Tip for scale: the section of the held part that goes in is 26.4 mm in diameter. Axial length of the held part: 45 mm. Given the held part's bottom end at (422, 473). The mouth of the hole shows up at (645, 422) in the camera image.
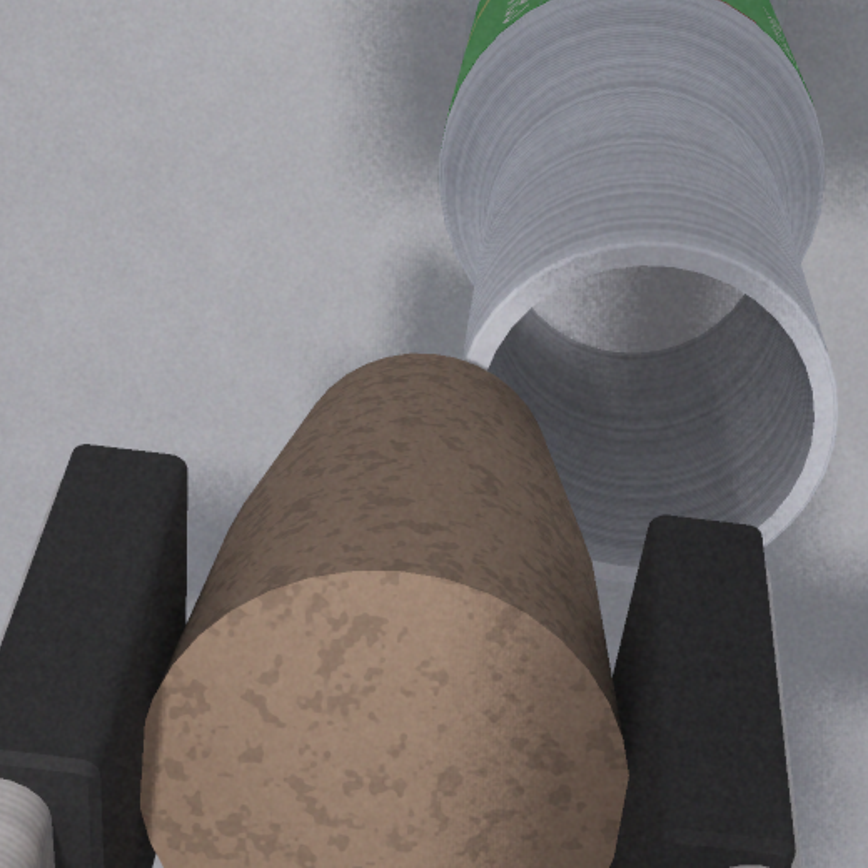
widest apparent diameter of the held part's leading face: 255 px
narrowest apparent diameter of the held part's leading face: 232 px
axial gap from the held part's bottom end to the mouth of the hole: 2.2 mm
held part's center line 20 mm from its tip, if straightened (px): (396, 604)
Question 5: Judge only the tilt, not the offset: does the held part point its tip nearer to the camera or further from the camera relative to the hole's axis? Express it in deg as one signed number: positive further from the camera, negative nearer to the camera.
4
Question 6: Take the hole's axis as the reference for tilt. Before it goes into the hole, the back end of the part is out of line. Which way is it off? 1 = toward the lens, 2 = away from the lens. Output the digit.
1
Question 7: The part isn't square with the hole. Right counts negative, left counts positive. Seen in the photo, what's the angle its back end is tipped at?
-2°
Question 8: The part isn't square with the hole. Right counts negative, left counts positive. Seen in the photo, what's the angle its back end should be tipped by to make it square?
2°
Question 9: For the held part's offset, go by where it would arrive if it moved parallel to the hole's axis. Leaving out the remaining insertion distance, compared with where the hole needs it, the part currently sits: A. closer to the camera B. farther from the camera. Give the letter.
B
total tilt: 5 degrees
